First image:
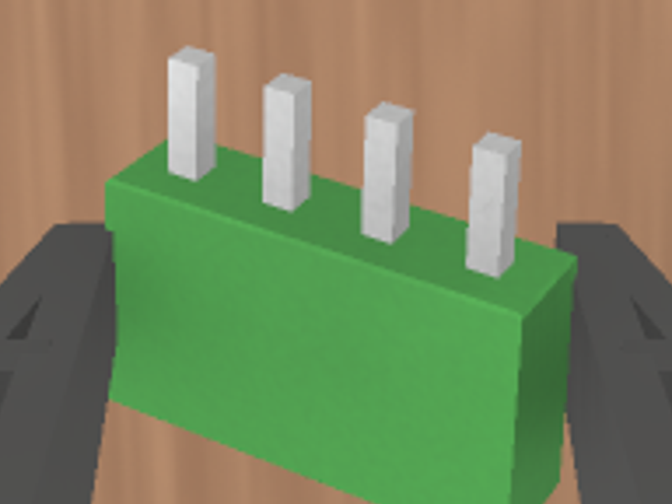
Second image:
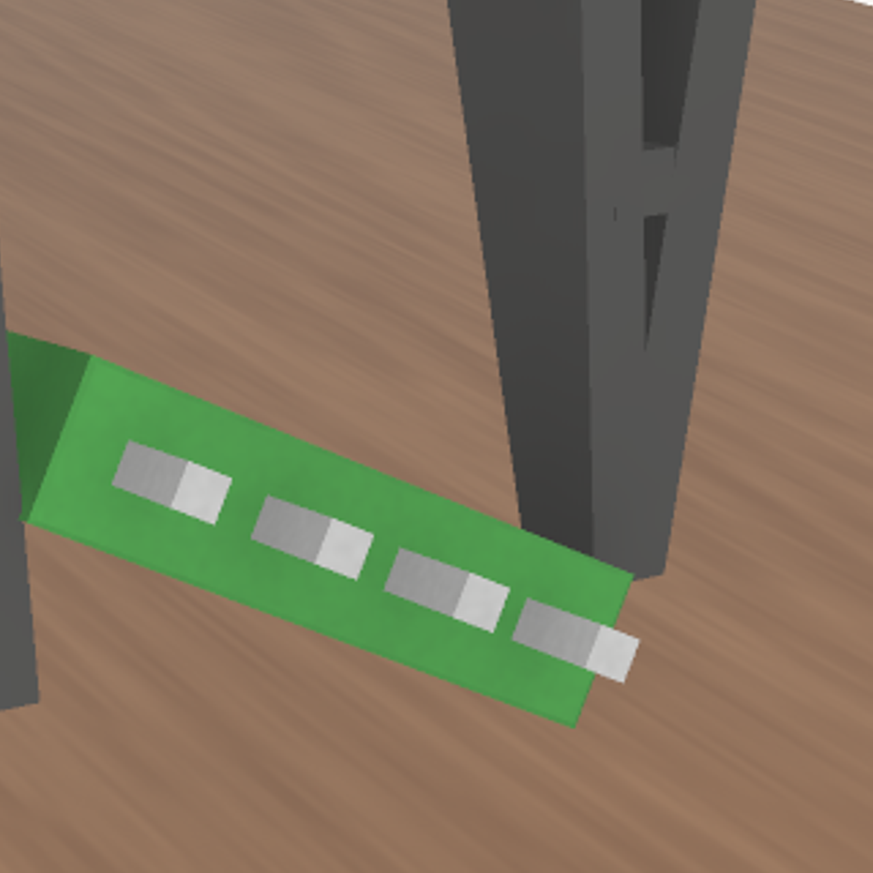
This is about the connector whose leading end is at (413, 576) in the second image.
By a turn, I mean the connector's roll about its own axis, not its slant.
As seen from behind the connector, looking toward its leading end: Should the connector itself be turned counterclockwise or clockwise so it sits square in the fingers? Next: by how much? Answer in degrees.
30° clockwise
